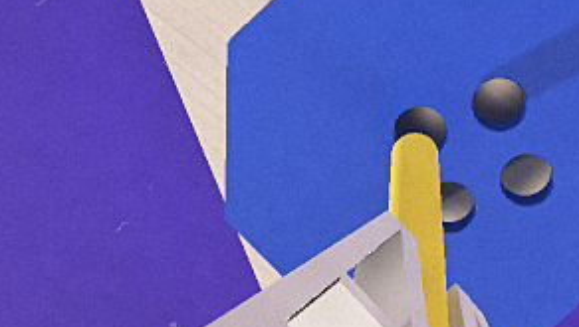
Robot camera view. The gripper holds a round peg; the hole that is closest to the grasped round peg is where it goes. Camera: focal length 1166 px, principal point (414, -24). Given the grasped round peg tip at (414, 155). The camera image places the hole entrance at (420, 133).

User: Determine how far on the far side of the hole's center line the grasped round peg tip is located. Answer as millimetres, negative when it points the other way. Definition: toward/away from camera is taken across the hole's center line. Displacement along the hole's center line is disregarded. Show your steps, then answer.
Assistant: Tip at (414, 155), hole at (420, 133)
Gap along the axis ≈ 6.7 mm
Pushed straight in, it lands at (415, 137)
Its miss has a component of 4.8 px farther from the camera
Scale that way ≈ 7.73 px/mm
Offset = 4.8 / 7.73 = 0.6 mm
=> 0.6
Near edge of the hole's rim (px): (420, 107)
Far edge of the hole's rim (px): (420, 158)
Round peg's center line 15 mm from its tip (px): (415, 201)
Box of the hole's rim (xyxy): [393, 107, 447, 158]
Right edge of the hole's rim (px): (447, 133)
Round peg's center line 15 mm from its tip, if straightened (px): (414, 201)
